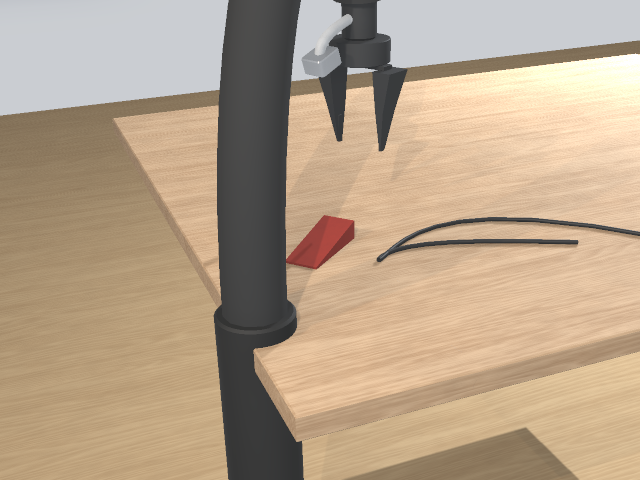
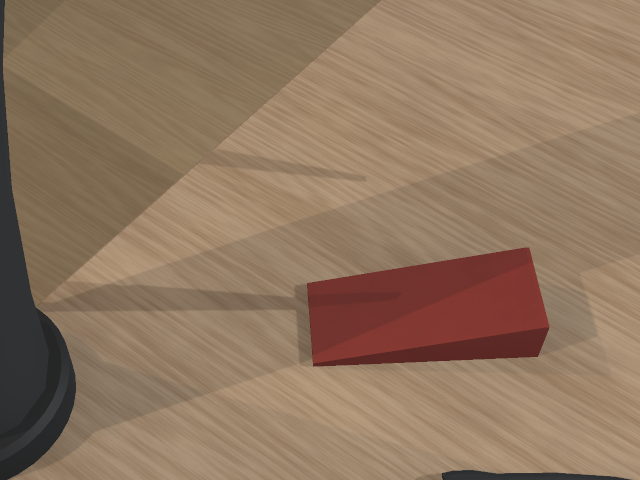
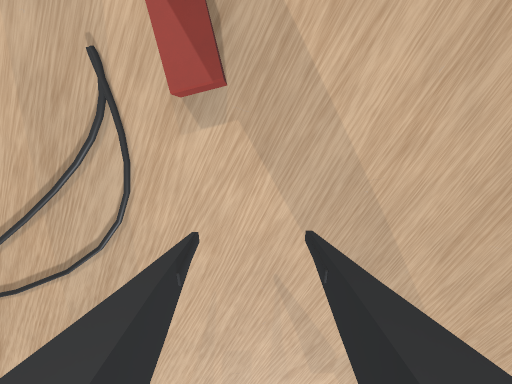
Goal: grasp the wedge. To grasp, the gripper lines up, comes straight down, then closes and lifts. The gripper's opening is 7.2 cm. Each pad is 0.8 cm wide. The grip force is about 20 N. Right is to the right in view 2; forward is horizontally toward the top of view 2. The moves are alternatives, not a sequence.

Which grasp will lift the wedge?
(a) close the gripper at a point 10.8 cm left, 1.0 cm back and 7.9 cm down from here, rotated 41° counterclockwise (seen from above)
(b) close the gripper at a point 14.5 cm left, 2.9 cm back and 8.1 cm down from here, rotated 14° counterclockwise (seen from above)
(b)

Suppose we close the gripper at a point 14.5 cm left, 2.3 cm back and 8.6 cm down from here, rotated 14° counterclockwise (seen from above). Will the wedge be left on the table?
No.

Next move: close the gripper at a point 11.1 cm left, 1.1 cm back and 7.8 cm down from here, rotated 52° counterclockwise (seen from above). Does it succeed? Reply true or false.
false
